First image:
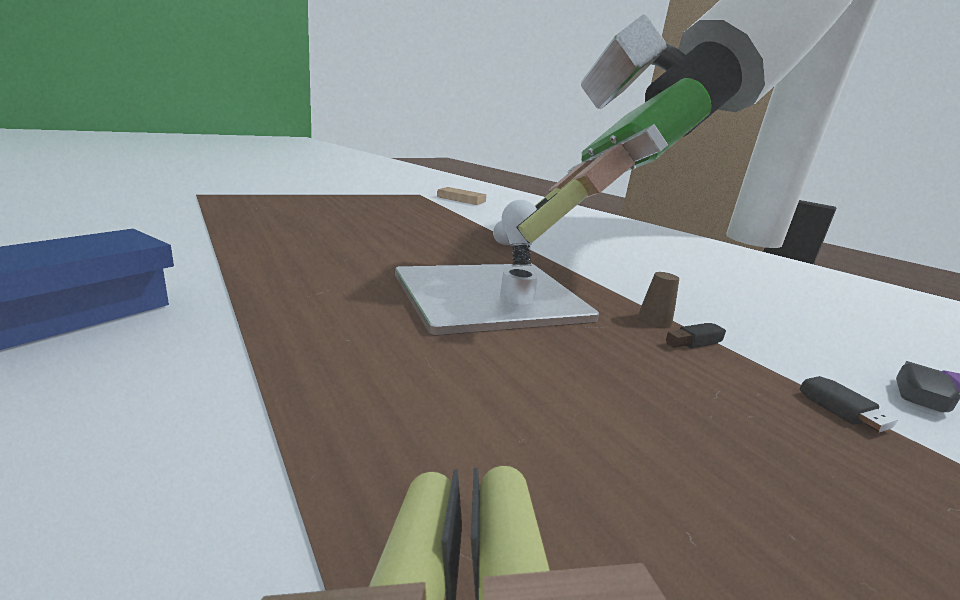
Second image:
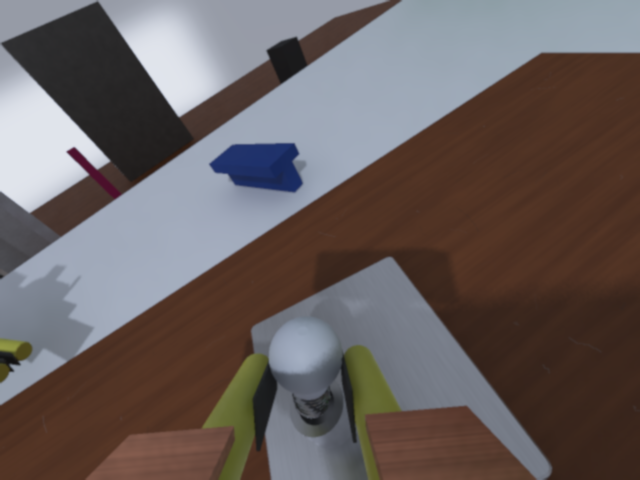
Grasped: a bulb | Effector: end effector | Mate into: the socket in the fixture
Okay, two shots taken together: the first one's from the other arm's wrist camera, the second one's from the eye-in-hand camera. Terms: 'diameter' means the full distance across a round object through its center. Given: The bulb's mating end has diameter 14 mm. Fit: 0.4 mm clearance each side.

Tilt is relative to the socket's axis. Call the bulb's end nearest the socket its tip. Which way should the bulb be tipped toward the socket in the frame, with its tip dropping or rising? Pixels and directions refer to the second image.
rising
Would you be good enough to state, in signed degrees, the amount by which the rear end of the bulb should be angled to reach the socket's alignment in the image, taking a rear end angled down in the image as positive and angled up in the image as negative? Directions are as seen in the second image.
+7°
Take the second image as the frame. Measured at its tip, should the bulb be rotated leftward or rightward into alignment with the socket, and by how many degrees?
Rightward, 18°
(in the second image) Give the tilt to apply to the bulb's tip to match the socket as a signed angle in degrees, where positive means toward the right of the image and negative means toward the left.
+18°
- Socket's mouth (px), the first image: (520, 273)
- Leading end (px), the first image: (521, 265)
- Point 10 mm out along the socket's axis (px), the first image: (523, 258)
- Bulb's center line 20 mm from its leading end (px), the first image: (520, 233)
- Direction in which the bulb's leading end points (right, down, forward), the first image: [0.04, 0.99, 0.10]
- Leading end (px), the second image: (312, 399)
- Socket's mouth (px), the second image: (316, 403)
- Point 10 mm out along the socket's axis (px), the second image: (306, 394)
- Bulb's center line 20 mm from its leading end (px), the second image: (308, 370)
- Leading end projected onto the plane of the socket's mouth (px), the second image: (316, 404)
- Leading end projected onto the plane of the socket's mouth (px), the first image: (520, 272)
